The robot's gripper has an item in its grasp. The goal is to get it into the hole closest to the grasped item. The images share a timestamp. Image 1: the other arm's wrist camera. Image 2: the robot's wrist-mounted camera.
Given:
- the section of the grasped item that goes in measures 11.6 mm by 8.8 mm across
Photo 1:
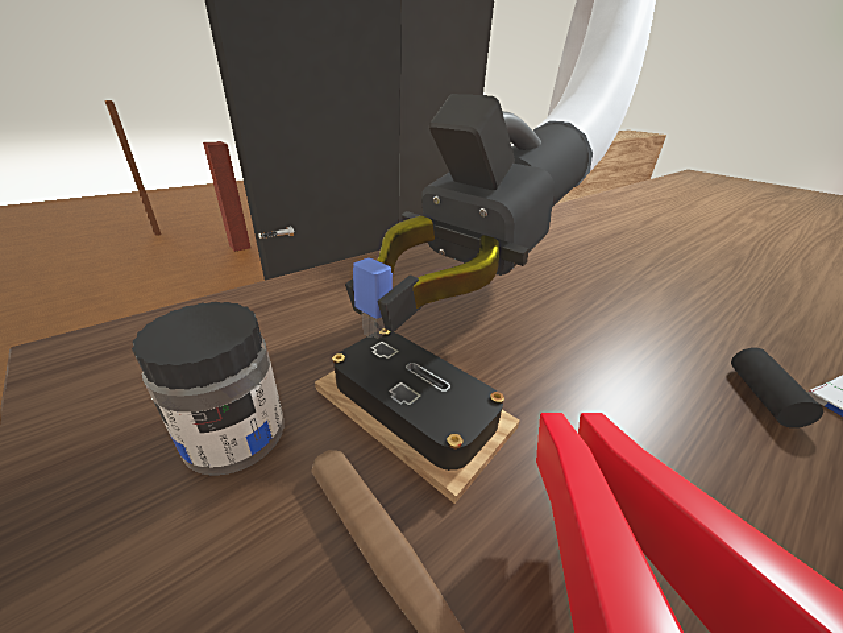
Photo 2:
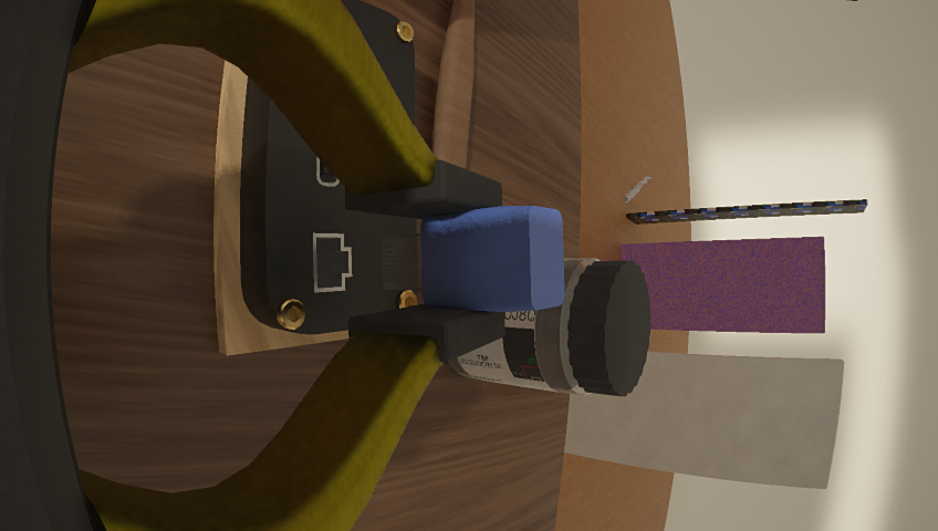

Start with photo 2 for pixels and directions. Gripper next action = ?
Shift the item 0.1 cm up in the image and 0.7 cm towards the camera. Then guide it straight in.
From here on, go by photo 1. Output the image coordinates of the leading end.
(374, 332)
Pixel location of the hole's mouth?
(384, 349)
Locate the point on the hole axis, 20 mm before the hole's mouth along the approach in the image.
(384, 321)
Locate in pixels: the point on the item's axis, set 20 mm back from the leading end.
(373, 300)
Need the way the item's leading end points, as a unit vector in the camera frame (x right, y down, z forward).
[-0.04, 0.84, 0.54]
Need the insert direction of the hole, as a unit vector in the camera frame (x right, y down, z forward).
[-0.04, 0.84, 0.54]
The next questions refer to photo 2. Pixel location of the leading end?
(393, 263)
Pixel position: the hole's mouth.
(329, 262)
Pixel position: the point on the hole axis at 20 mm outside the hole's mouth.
(380, 260)
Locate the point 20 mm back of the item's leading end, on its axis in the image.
(459, 260)
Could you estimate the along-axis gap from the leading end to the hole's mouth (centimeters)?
1.6
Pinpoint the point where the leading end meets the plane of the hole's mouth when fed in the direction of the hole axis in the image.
(352, 264)
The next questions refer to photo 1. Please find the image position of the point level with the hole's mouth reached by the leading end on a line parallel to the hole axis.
(375, 354)
